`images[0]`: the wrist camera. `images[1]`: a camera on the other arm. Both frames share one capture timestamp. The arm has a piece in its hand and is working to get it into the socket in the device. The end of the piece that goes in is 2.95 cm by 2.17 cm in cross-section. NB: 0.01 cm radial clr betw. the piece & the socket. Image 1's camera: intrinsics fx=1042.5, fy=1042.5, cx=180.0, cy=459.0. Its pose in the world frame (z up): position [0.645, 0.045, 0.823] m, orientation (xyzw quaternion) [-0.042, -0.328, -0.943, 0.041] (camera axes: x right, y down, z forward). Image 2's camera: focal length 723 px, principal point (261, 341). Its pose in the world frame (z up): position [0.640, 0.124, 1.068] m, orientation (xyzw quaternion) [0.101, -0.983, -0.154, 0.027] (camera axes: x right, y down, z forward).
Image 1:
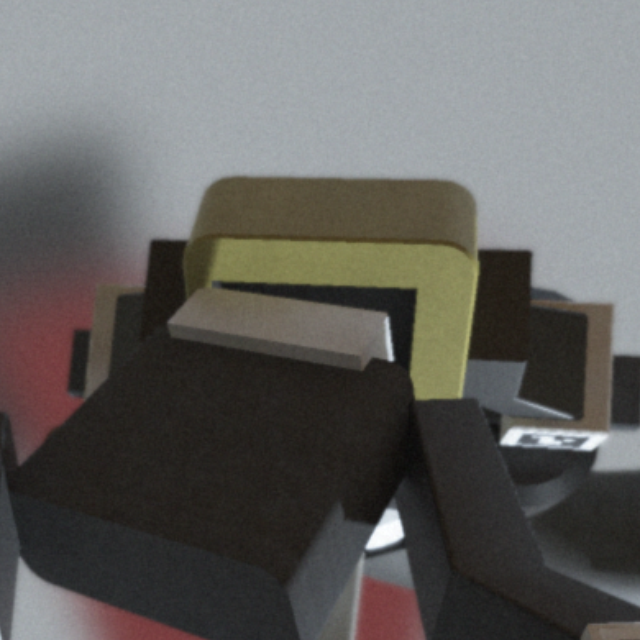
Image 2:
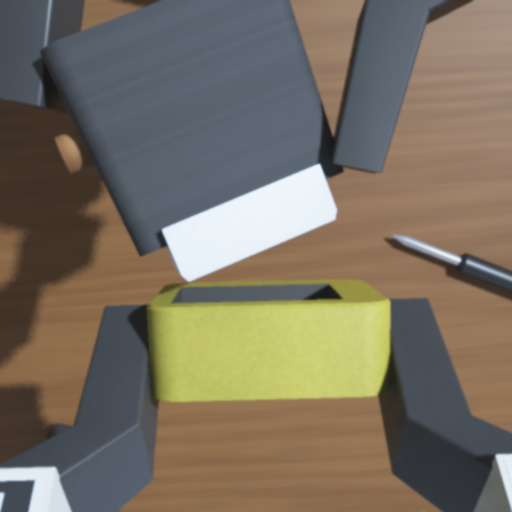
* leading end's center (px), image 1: (304, 358)
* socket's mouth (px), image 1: (312, 343)
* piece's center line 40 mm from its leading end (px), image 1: (157, 553)
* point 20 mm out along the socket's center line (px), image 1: (298, 435)
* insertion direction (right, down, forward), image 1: [0.18, -0.71, 0.68]
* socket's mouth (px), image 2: (256, 292)
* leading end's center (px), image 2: (253, 248)
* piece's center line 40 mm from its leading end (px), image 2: (168, 38)
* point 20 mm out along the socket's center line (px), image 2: (254, 182)
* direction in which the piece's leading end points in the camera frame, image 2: [0.37, 0.90, 0.21]
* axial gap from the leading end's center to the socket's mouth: 8.0 mm
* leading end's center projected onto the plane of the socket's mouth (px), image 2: (254, 290)
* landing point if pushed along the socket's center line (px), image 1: (309, 323)
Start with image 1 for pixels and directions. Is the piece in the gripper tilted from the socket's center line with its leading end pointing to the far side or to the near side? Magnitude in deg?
near side, 4°
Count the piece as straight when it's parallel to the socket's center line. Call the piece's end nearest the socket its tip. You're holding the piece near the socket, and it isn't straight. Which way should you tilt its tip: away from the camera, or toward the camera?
away
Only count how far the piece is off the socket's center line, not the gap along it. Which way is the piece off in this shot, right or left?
It's off to the left.
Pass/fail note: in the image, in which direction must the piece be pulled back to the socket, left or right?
Right
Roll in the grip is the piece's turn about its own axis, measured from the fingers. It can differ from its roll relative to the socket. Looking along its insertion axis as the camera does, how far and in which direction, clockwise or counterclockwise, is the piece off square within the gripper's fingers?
It's 14° counterclockwise off square in the fingers.
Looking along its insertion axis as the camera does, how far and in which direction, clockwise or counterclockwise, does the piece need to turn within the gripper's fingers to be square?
It needs to turn 14° clockwise in the fingers.
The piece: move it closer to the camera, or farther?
Farther
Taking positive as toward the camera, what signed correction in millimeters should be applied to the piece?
-3.7 mm
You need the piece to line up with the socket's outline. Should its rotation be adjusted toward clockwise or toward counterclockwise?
It should be adjusted toward clockwise.
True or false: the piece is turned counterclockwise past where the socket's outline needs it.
True
